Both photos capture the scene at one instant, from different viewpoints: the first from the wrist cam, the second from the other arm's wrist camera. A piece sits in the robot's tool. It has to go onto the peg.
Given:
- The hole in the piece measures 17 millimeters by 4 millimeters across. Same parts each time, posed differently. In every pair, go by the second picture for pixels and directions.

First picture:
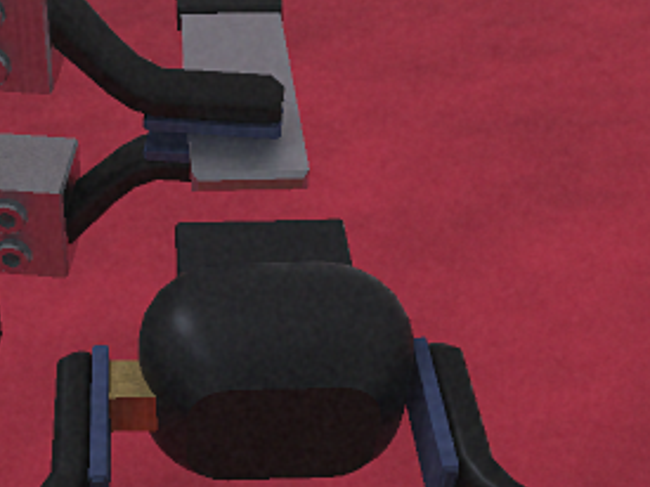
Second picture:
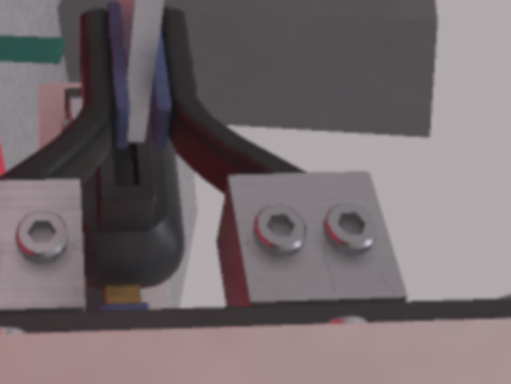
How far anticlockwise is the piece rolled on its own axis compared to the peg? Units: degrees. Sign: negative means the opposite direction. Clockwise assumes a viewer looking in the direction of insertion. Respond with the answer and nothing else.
0
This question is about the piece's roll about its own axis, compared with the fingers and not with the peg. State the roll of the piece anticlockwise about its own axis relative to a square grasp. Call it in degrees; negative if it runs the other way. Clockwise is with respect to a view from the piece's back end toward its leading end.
0
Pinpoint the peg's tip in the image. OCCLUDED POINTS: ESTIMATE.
(128, 96)

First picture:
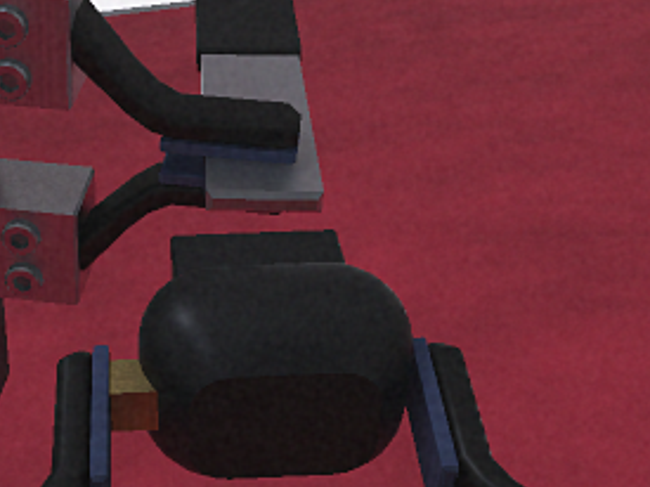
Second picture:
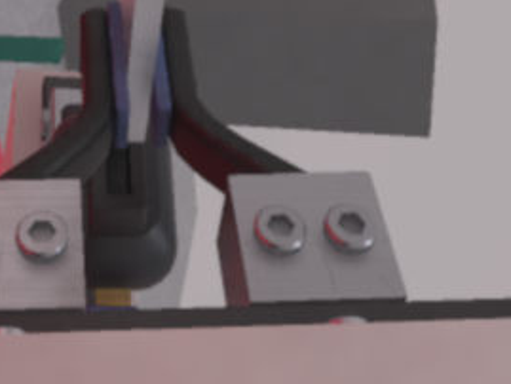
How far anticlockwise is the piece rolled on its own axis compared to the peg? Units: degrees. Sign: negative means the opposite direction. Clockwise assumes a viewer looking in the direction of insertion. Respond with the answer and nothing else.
1
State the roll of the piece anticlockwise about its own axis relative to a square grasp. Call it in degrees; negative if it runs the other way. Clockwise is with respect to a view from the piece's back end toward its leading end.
0
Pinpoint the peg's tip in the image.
(128, 96)
